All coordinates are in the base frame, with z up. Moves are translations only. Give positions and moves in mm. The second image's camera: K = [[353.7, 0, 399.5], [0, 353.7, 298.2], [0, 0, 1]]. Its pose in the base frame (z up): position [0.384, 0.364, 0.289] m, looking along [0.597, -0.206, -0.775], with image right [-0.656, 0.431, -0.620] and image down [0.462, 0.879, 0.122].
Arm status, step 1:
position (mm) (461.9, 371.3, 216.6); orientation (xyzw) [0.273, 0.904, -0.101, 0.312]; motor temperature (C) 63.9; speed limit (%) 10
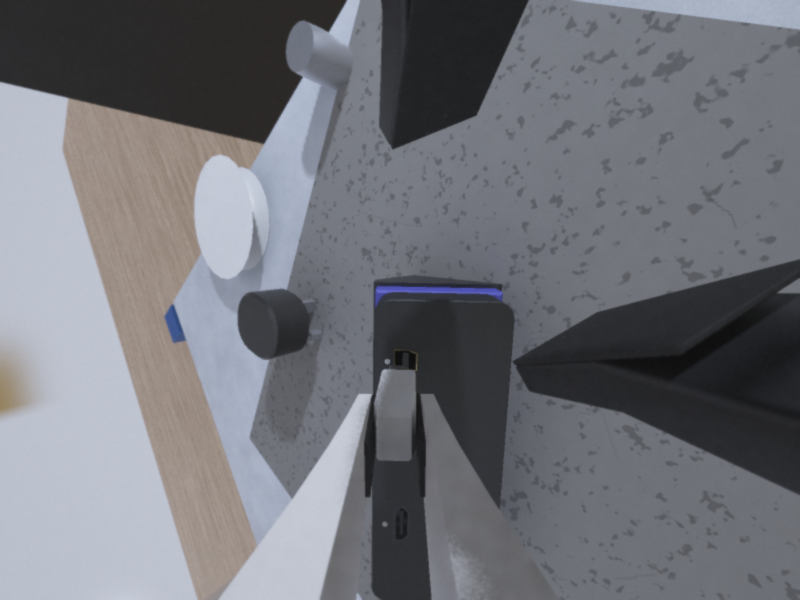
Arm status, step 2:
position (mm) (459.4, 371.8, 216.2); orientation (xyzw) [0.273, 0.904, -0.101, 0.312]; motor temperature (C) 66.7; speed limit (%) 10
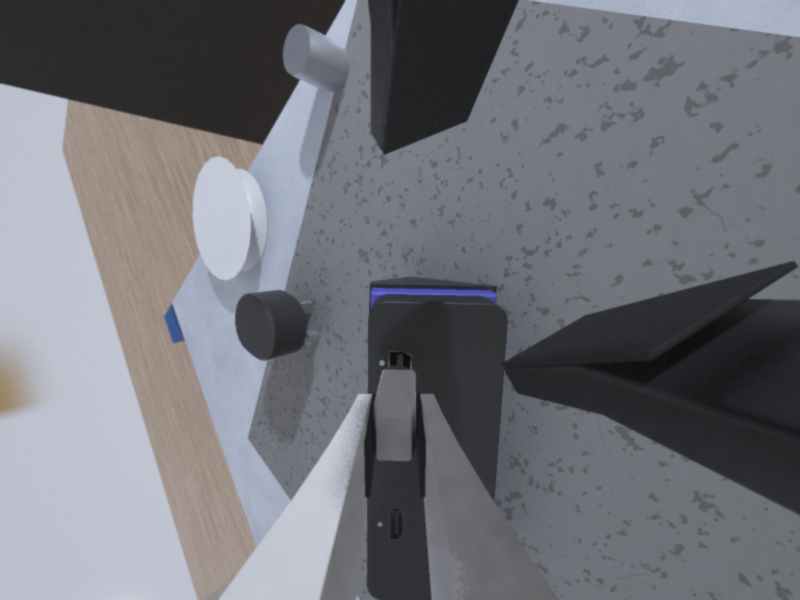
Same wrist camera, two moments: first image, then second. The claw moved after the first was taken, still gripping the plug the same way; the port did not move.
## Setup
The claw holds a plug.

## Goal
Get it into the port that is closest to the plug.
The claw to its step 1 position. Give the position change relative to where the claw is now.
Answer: (2.5, -0.5, 0.4)
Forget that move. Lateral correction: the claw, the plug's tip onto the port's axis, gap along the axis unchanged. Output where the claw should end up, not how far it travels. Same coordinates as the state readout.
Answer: (458.8, 371.0, 216.1)
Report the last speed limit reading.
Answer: 10%
